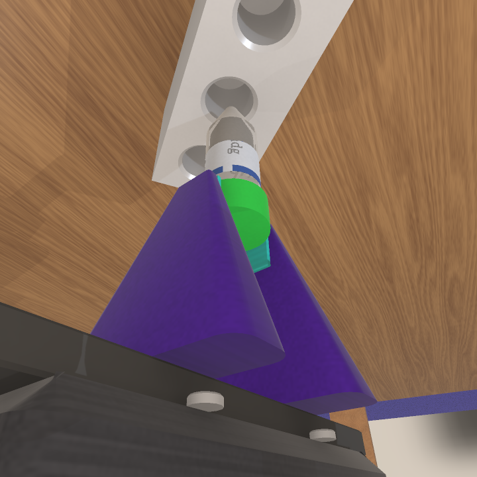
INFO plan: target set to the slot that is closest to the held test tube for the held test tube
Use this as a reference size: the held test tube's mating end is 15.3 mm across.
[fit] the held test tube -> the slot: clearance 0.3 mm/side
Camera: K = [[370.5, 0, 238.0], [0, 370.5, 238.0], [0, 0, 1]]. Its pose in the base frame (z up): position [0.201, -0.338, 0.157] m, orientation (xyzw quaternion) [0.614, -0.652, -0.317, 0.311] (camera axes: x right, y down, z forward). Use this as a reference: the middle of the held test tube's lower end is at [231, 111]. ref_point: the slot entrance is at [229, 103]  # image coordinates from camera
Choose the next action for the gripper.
Shift the held test tube 0.001 m left and 0.002 m toward the camera. Then guide it straight in.
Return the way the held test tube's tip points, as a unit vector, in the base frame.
[0.01, 0.00, -1.00]
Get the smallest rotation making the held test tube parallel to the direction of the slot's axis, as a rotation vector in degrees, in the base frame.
[0, 0, 0]
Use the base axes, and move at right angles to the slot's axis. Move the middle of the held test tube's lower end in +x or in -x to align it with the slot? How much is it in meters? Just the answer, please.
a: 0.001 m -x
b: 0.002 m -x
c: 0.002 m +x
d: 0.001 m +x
c
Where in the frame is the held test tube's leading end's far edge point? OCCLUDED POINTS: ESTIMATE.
[231, 116]
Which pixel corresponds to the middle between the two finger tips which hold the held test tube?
[228, 206]
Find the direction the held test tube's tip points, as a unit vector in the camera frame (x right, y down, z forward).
[-0.02, -0.80, 0.60]
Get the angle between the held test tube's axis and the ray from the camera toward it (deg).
34
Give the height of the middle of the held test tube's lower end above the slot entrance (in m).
0.002
